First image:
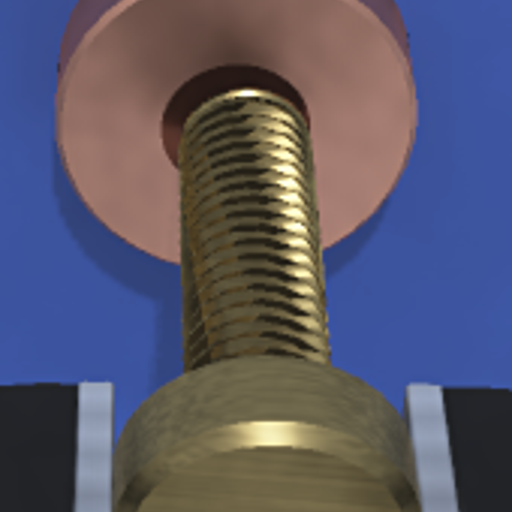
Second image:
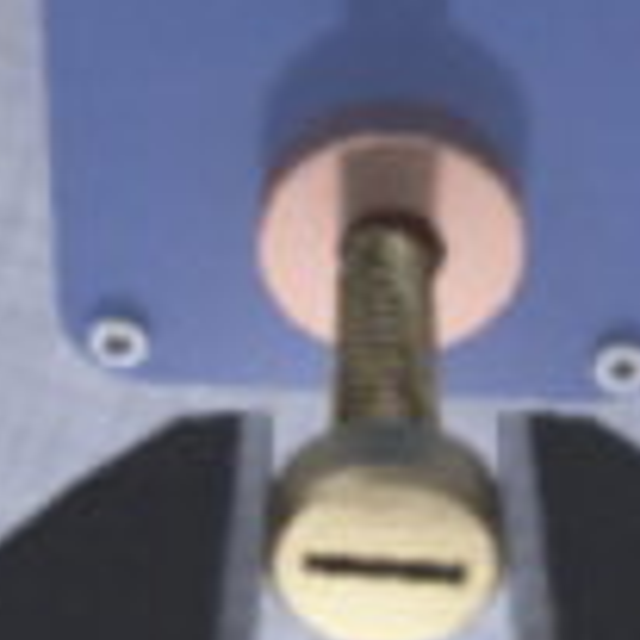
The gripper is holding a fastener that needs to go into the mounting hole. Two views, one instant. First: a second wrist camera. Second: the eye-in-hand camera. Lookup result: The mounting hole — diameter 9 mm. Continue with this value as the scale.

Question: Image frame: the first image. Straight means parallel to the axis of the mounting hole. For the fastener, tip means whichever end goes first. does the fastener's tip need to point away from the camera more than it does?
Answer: yes

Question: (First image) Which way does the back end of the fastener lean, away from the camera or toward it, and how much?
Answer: Away from the camera, 2.5 degrees.

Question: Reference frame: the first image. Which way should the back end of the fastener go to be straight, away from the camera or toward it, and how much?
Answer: Toward the camera, 2.5 degrees.
